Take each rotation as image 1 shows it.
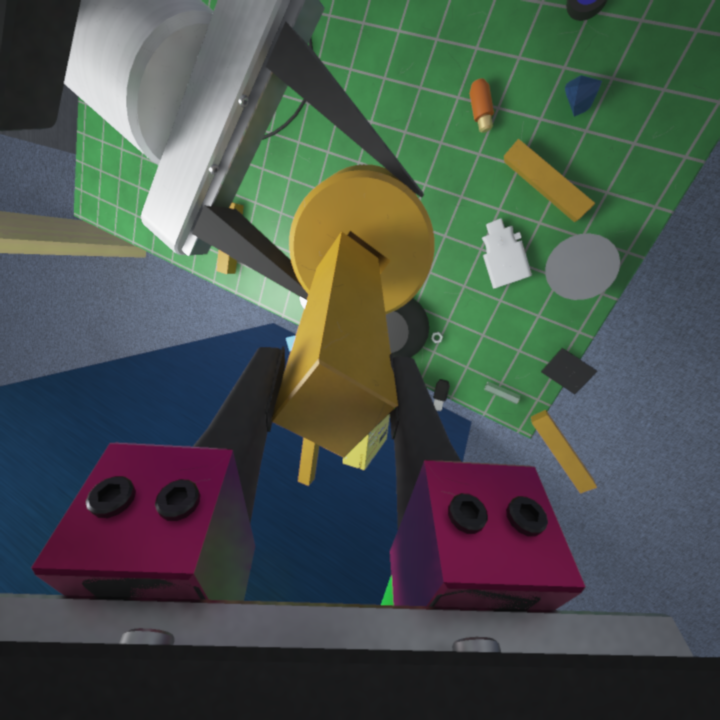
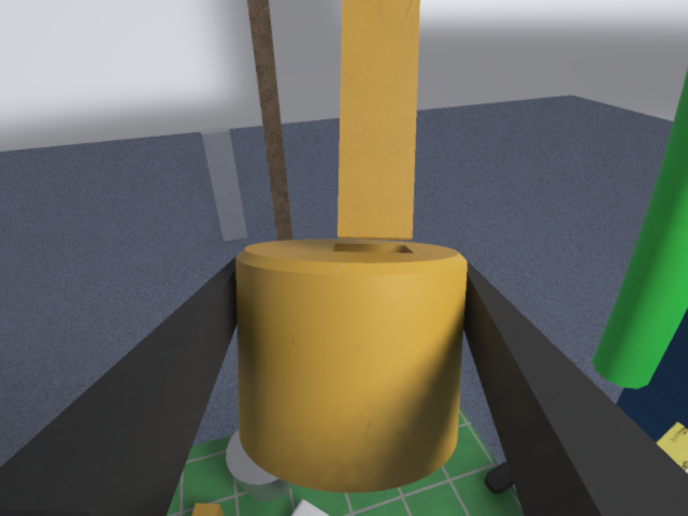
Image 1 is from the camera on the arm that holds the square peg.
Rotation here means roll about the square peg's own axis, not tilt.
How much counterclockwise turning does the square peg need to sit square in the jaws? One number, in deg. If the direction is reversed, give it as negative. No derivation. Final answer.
31
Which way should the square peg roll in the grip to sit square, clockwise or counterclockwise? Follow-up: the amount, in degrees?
31 degrees counterclockwise
